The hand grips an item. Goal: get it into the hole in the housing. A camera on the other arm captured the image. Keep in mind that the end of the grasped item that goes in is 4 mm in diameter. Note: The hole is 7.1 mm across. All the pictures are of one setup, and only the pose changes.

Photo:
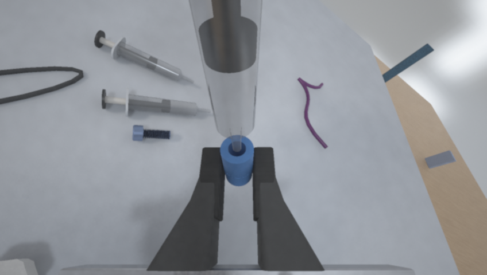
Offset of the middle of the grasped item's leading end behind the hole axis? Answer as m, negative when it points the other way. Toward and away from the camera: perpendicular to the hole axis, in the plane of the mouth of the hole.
0.0000
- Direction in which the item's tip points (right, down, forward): [0.01, 0.56, 0.83]

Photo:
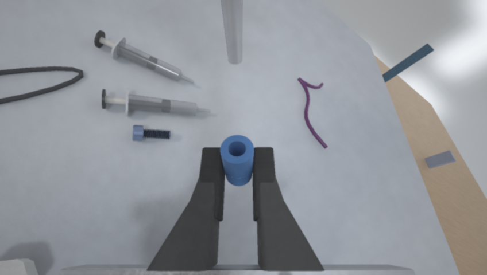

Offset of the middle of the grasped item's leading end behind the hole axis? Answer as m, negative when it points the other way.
0.0011
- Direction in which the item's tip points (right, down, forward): [0.01, 0.56, 0.83]

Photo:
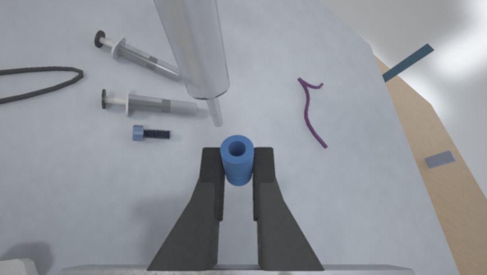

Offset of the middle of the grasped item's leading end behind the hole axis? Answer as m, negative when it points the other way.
0.0049
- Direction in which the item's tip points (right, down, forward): [0.08, 0.64, 0.76]

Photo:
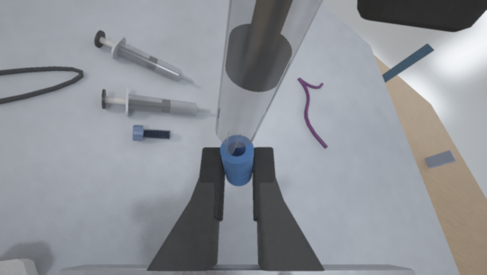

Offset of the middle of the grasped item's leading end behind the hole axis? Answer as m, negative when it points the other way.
-0.0015
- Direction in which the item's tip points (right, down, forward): [-0.19, 0.47, 0.86]

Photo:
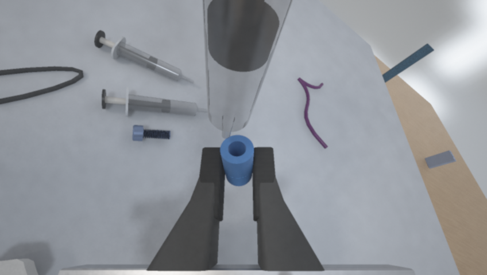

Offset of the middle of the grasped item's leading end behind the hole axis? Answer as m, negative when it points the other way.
0.0028
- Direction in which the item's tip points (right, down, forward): [-0.15, 0.39, 0.91]

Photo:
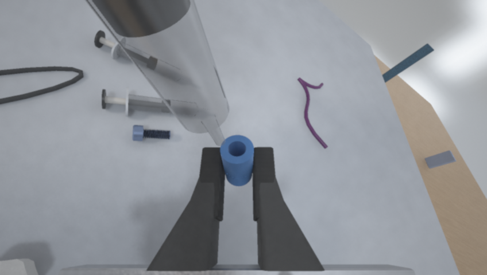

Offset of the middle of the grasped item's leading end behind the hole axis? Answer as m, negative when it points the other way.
-0.0043
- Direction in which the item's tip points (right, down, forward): [0.14, 0.49, 0.86]

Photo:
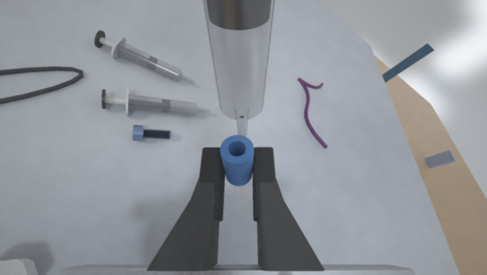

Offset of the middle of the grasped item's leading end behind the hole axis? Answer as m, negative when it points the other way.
0.0005
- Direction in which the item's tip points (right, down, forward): [0.01, 0.56, 0.83]

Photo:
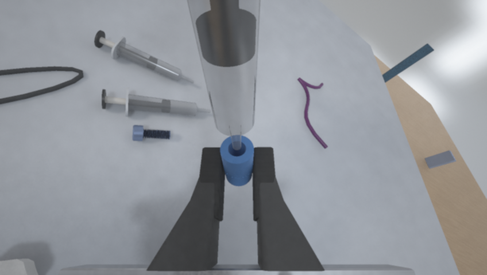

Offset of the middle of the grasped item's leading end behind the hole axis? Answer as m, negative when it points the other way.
0.0000
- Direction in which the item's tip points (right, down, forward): [0.01, 0.56, 0.83]
